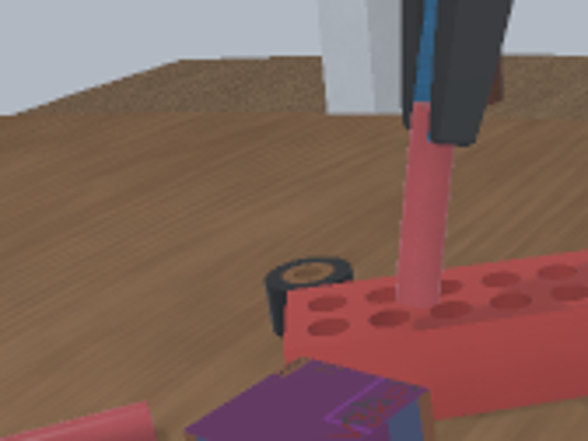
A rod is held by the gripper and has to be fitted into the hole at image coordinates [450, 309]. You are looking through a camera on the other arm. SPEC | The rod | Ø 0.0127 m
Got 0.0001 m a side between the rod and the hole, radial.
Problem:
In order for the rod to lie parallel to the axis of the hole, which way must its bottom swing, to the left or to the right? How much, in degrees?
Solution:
Right, 11°

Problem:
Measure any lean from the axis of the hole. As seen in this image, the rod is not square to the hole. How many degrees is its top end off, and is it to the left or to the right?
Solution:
11 degrees, to the right

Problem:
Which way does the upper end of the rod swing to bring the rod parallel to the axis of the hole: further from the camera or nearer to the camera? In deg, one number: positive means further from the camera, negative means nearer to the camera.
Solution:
-5

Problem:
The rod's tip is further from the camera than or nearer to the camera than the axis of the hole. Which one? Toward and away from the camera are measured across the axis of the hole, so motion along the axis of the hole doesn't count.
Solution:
Nearer

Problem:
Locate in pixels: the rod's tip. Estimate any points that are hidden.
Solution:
(417,300)

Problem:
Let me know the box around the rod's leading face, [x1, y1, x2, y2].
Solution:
[395, 293, 439, 307]

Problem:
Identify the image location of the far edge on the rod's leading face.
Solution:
(416,293)

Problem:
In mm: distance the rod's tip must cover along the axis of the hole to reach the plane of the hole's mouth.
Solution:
7.7 mm

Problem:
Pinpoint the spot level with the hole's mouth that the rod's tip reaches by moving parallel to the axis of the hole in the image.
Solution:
(420,325)

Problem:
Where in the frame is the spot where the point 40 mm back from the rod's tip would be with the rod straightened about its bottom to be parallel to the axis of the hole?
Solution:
(402,164)
